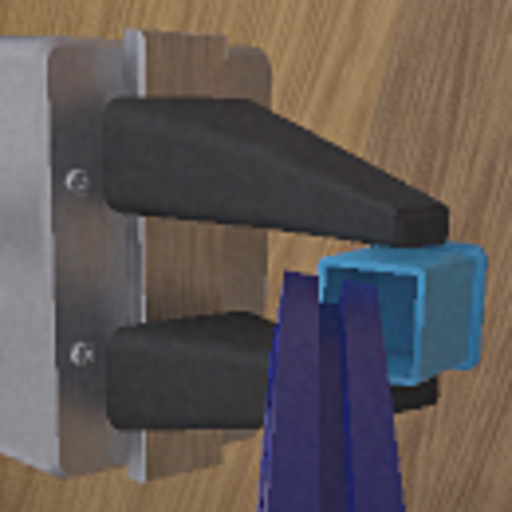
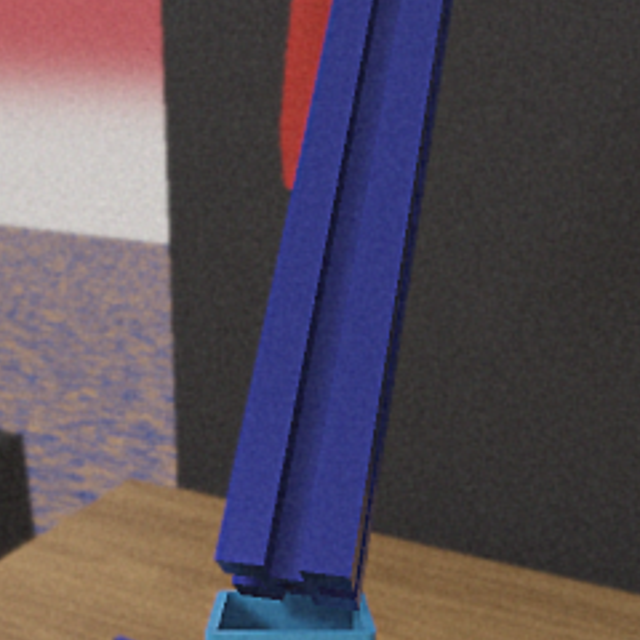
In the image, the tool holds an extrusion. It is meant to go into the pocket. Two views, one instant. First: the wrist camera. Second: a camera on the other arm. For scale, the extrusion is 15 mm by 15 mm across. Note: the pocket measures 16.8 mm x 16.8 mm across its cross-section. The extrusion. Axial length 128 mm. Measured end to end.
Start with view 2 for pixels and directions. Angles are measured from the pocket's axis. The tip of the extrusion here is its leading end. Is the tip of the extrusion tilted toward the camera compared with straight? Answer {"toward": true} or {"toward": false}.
{"toward": true}

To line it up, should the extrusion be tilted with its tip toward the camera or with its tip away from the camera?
Tilt it 29° with its tip away from the camera.

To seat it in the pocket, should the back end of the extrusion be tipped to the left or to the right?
left

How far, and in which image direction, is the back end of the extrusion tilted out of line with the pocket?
10° to the right

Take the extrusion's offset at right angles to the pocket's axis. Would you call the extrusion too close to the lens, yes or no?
Yes

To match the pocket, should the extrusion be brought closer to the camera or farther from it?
Farther
